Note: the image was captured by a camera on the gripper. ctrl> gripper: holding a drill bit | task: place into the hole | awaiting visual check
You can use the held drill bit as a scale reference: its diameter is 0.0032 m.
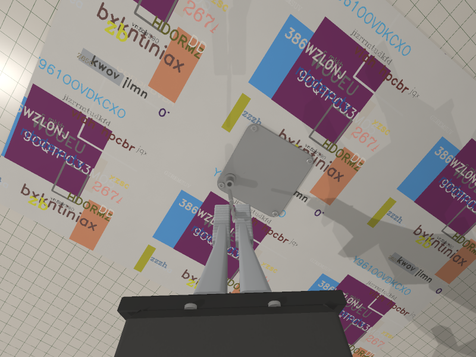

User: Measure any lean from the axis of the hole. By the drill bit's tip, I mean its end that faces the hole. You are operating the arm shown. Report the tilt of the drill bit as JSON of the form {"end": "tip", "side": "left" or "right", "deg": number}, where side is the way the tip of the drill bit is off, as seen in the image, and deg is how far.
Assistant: {"end": "tip", "side": "left", "deg": 5}
